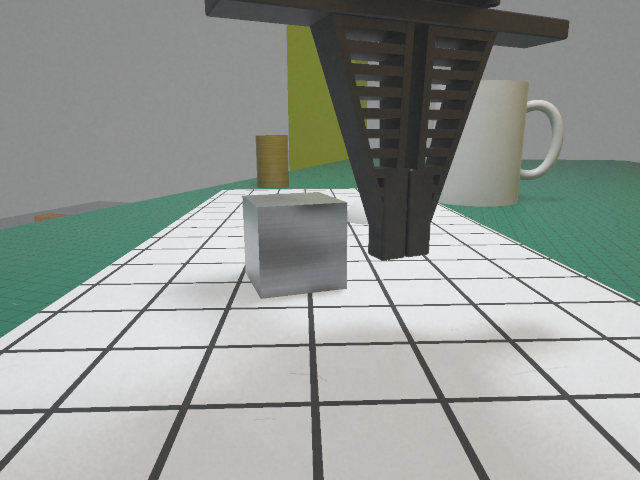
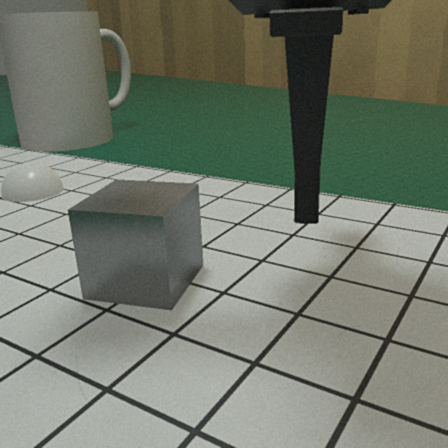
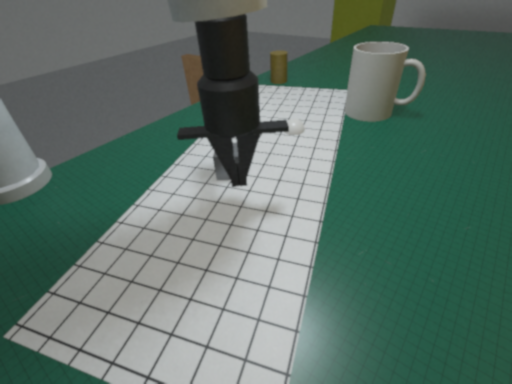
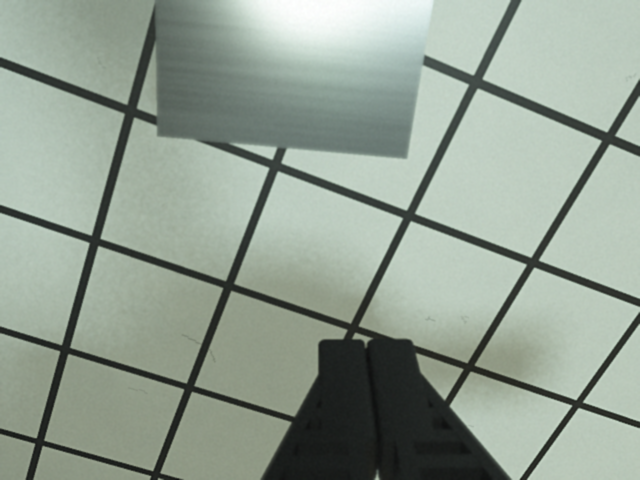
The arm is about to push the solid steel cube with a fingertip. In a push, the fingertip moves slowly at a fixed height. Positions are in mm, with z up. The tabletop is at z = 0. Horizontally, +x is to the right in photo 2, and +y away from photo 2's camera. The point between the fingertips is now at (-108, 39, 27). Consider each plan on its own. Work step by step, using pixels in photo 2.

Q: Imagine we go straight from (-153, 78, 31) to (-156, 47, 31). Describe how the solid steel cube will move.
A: Center of mass: (141, 240)
Path: (196, 179) to (185, 202)
Looking along the push, its line passes 17 mm left of the center of mass.
Pushing on the left turns it clockwise.
Answer: It slides, and turns clockwise by about 25° (seen from above).

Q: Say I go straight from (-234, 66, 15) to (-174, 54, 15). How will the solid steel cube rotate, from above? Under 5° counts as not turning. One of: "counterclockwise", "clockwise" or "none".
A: Center of mass: (141, 240)
Path: (22, 228) to (148, 234)
Looking along the push, its line passes 15 mm left of the center of mass.
Pushing on the left turns it clockwise.
Answer: clockwise

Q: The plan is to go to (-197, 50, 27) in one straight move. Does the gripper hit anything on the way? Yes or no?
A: Path of the gripper's tip: (306, 215) to (89, 213)
Height above the table: 27 mm to 27 mm
After 40 mm, a finger hits the solid steel cube at (197, 183).
Answer: Yes

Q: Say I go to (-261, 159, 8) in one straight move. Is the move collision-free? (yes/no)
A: Path of the gripper's tip: (306, 215) to (35, 183)
Height above the table: 27 mm to 8 mm
After 181 mm, a finger hits the dome at (49, 180).
Answer: no

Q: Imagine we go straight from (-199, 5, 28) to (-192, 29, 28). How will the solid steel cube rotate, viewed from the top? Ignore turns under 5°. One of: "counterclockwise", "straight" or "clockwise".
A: Center of mass: (141, 240)
Path: (49, 258) to (88, 229)
Looking along the push, its line passes 15 mm left of the center of mass.
Pushing on the left turns it clockwise.
Answer: clockwise
